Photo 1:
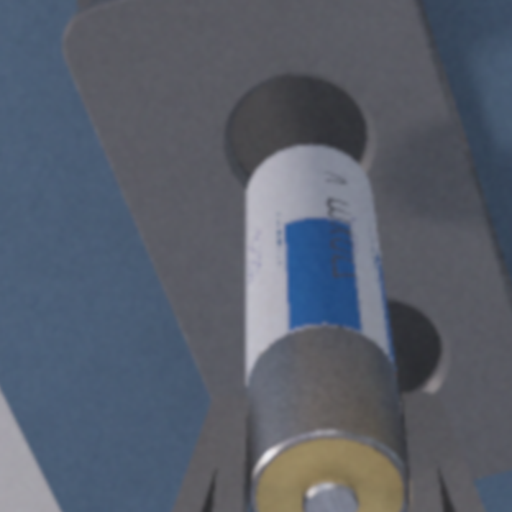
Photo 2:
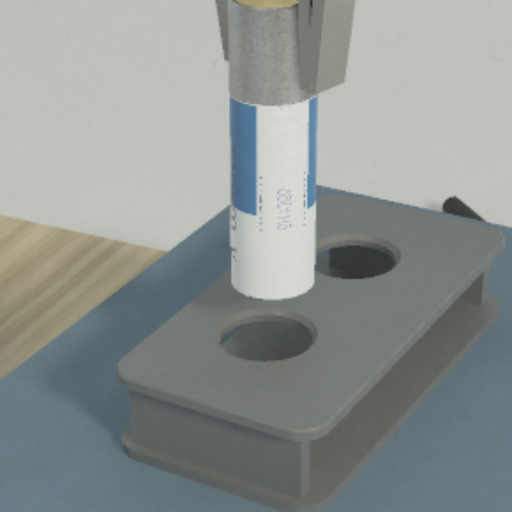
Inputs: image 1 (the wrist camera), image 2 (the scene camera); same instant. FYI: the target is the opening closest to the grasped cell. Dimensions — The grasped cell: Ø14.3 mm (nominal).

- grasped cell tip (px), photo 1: [309, 197]
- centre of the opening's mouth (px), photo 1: [299, 141]
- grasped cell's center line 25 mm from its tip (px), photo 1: [318, 327]
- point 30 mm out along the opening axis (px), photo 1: [303, 276]
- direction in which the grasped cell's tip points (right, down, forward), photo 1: [-0.02, -0.49, 0.87]
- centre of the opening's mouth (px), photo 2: [265, 334]
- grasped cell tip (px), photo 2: [272, 282]
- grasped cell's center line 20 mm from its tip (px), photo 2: [273, 174]
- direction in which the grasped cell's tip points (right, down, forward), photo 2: [0.04, 0.85, 0.52]
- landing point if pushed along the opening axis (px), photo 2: [273, 326]
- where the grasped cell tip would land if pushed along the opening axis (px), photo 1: [307, 161]
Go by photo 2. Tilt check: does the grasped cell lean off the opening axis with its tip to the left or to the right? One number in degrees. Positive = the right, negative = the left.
-1
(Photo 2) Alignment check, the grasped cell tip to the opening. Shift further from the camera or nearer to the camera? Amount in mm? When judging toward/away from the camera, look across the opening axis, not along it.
2.4 mm nearer
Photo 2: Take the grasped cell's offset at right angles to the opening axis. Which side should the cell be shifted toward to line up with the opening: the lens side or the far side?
the lens side
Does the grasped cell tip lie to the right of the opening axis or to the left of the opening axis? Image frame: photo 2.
right
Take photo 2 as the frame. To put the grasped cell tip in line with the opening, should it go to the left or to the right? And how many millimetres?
1.3 mm left
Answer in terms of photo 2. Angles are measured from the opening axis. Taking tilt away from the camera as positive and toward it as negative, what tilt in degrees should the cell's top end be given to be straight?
-2°
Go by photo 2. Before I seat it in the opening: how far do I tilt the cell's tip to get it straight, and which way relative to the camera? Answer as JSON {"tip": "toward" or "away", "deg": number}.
{"tip": "away", "deg": 2}
